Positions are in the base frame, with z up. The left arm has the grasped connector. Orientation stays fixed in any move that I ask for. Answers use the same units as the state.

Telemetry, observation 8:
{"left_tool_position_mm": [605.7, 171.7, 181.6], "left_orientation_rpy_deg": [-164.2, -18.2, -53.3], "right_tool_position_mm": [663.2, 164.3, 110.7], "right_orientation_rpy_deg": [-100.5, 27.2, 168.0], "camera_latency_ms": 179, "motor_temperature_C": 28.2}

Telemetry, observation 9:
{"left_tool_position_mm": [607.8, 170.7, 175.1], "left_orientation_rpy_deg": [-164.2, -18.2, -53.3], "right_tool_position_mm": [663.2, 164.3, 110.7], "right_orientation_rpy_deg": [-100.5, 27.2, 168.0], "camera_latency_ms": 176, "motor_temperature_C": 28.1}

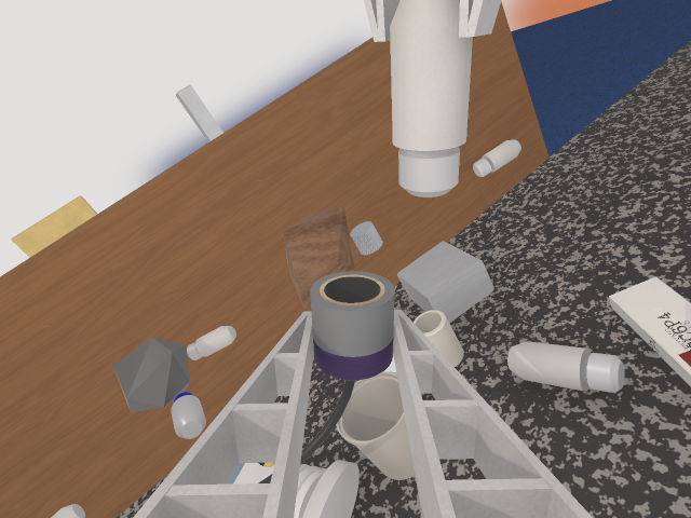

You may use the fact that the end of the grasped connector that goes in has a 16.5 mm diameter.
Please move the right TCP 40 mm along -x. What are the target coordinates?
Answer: [623.2, 164.3, 110.7]
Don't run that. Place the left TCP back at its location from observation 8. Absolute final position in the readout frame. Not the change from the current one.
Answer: [605.7, 171.7, 181.6]
